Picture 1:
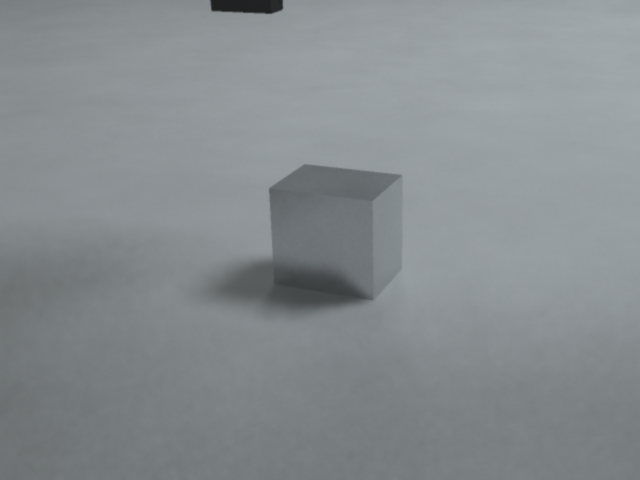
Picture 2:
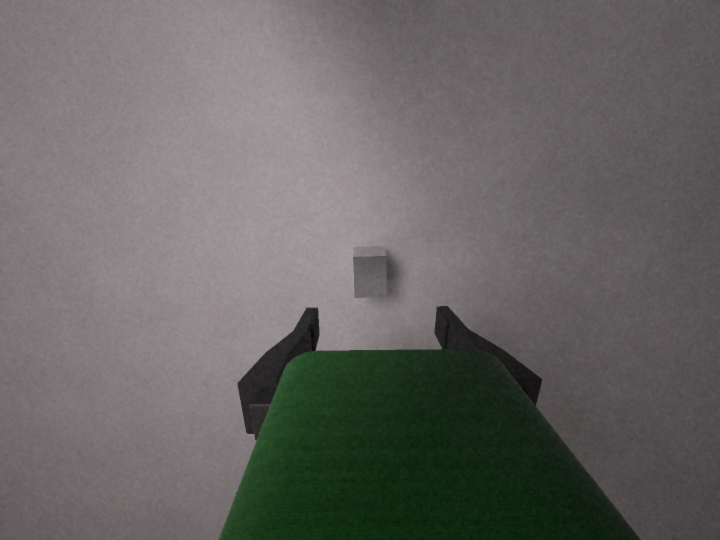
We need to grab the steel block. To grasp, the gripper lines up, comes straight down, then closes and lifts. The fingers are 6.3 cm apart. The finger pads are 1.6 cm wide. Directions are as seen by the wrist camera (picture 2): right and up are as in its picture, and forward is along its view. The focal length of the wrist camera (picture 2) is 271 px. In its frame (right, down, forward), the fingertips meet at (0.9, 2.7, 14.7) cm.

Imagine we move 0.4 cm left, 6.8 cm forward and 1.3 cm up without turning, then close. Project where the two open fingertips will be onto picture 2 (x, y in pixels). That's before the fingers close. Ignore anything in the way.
(327, 287) and (406, 287)

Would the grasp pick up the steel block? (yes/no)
yes

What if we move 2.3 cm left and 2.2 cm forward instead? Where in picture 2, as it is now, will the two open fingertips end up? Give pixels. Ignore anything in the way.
(287, 314) and (388, 313)

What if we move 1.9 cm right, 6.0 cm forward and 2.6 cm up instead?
(355, 272) and (438, 271)

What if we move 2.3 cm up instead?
(318, 278) and (435, 277)

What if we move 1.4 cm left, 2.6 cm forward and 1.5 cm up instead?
(302, 290) and (401, 289)

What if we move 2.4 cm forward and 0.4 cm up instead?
(324, 306) and (424, 305)

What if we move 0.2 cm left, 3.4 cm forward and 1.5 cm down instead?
(323, 334) and (417, 333)

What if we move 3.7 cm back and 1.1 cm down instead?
(305, 366) and (460, 364)

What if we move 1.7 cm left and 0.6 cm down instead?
(286, 332) and (403, 331)
